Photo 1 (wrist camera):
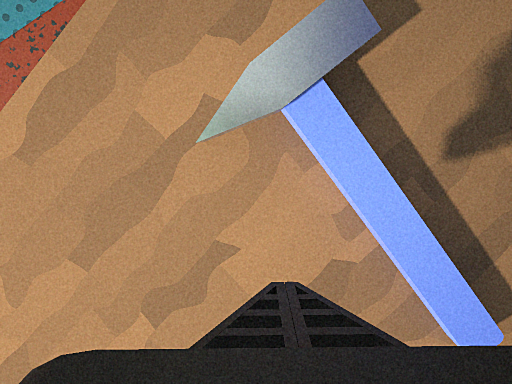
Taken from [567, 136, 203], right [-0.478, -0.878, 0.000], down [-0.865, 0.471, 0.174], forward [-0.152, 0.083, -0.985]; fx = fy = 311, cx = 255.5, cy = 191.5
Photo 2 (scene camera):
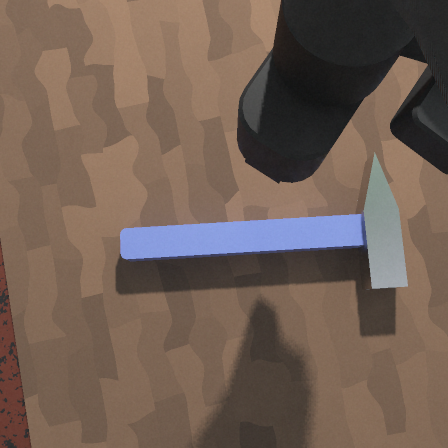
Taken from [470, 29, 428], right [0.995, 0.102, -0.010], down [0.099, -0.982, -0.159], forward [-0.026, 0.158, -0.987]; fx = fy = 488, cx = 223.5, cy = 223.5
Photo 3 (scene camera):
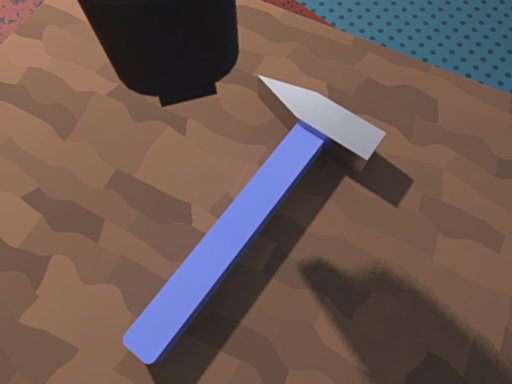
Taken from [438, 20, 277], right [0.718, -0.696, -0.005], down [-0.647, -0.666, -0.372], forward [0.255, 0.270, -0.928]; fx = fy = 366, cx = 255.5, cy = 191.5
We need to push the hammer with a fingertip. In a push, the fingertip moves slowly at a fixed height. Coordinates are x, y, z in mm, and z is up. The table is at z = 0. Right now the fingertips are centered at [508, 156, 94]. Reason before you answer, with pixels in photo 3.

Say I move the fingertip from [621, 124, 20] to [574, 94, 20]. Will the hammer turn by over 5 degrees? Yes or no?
Center of mass: [314, 136]
Path: [326, 84] to [315, 139]
Looking along the push, its line passes 1 mm left of the center of mass.
That leaves almost no lever to turn it.
Answer: No
